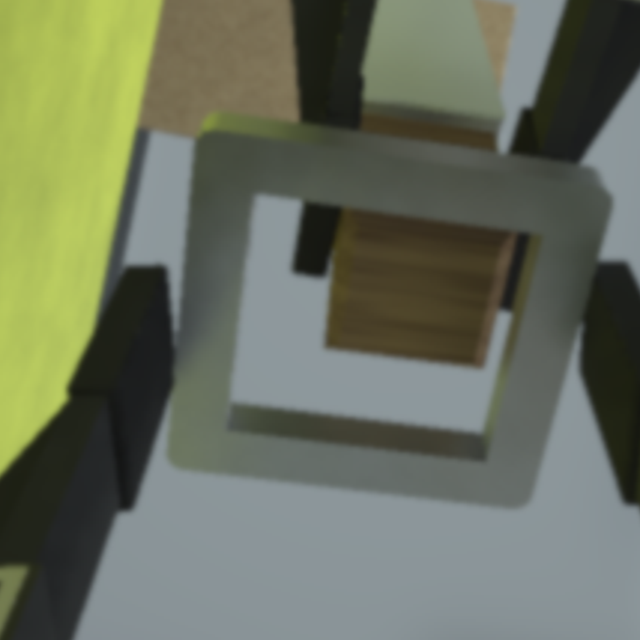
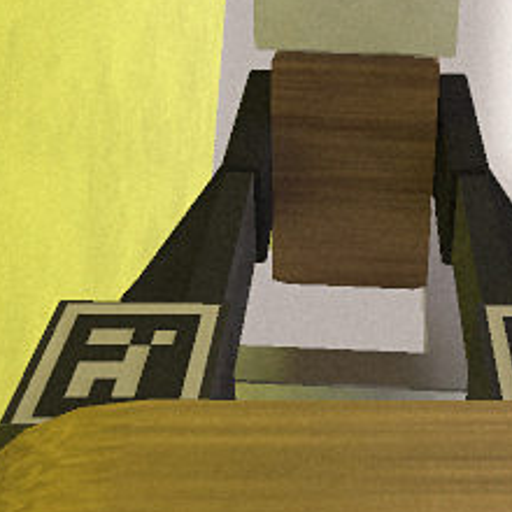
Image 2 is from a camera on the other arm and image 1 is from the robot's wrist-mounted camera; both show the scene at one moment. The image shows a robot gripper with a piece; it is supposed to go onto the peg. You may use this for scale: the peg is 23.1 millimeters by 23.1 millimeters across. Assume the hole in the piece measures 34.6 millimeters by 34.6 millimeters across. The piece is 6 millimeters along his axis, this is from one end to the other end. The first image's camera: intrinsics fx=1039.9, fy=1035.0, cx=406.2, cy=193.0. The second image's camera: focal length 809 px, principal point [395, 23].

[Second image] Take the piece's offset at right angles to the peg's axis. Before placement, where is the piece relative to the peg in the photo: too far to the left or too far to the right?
It's too far to the left.
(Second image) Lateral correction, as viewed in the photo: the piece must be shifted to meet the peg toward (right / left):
Right
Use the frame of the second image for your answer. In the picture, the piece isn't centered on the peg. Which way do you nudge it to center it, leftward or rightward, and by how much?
Rightward, 5.5 mm
